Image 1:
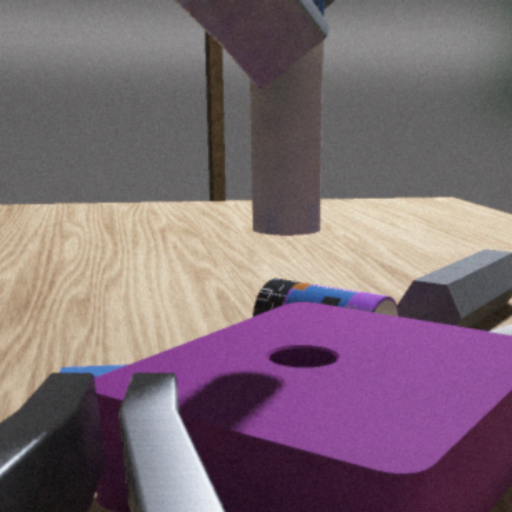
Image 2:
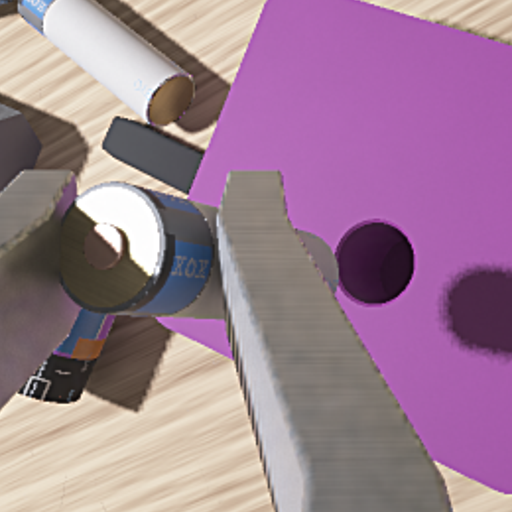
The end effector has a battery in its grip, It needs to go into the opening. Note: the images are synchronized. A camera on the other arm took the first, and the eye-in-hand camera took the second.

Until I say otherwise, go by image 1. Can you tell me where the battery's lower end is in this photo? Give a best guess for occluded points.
[286, 230]

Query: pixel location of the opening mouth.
[303, 355]

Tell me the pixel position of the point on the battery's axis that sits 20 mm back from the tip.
[286, 162]

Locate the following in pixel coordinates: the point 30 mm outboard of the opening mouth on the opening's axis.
[304, 262]

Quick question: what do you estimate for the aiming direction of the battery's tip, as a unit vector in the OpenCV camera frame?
[0.00, 0.93, 0.38]

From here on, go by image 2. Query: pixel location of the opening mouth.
[374, 262]

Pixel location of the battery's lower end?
[296, 276]

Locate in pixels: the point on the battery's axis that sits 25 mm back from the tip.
[244, 268]

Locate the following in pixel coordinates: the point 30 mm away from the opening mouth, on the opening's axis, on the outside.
[330, 251]

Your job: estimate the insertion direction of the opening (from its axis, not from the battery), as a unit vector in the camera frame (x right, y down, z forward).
[0.34, 0.13, 0.93]

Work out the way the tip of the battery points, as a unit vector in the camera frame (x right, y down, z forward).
[0.35, 0.12, 0.93]

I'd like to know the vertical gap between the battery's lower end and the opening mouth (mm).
38.5

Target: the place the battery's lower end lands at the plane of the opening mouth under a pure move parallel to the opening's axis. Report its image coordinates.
[357, 287]

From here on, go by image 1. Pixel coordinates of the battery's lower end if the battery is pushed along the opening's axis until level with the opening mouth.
[285, 350]

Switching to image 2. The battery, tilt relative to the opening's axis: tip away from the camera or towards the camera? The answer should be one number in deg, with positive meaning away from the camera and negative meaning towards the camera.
0

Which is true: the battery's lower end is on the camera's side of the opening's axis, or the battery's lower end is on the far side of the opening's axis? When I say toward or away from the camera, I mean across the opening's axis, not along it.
Far side

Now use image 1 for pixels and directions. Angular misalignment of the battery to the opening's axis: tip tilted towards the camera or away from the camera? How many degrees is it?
0°
